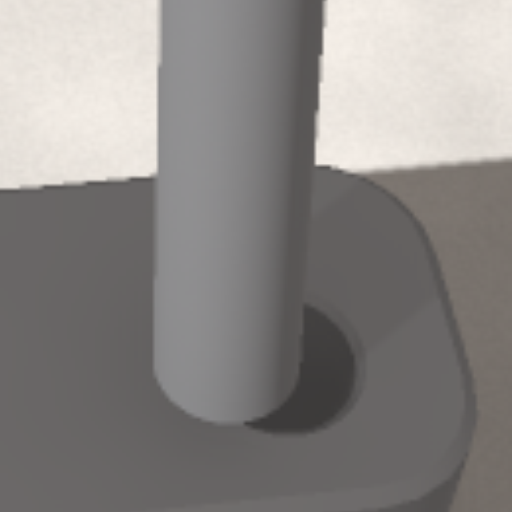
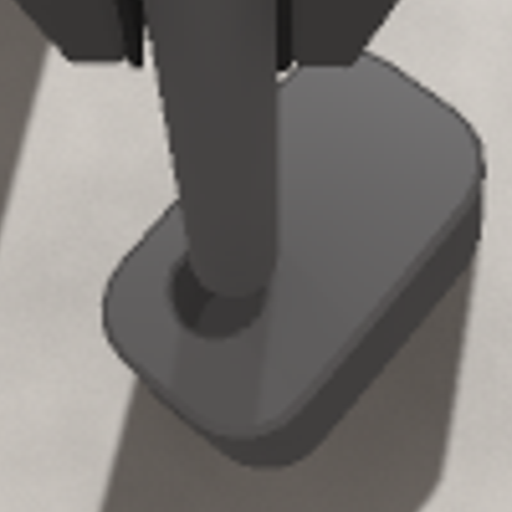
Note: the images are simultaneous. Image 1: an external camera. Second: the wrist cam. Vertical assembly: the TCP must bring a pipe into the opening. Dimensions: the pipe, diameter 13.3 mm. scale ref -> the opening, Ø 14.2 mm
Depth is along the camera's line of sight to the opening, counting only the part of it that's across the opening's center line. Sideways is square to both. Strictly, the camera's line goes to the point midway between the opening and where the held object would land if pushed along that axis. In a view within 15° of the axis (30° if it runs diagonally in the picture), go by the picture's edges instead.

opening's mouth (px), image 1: (280, 358)
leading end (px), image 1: (226, 360)
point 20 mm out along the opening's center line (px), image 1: (309, 235)
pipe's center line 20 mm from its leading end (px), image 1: (232, 223)
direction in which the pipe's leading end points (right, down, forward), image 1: [0.03, 0.76, 0.65]
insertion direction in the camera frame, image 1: [-0.05, 0.72, 0.69]
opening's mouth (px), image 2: (216, 289)
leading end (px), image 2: (233, 255)
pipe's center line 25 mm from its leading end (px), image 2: (229, 202)
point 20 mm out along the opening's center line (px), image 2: (195, 252)
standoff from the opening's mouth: 2.0 mm
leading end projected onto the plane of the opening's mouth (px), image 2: (235, 258)
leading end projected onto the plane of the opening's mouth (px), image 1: (223, 372)
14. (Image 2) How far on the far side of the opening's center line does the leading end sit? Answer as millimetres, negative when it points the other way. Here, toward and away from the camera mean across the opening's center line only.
3.0
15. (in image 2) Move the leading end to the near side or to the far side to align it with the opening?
near side
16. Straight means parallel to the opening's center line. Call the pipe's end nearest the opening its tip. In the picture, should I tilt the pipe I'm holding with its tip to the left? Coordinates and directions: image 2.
No
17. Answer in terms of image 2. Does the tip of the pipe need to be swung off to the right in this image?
Yes.
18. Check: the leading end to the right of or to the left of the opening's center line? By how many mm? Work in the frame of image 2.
4.7 mm right
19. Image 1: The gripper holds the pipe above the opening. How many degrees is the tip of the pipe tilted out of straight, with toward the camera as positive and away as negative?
+2°
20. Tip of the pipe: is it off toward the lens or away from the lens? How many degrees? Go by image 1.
Toward the lens, 2°
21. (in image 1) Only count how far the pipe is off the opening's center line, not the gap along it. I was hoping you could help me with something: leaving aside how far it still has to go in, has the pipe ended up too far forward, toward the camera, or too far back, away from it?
forward
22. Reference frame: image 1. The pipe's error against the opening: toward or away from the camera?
Toward
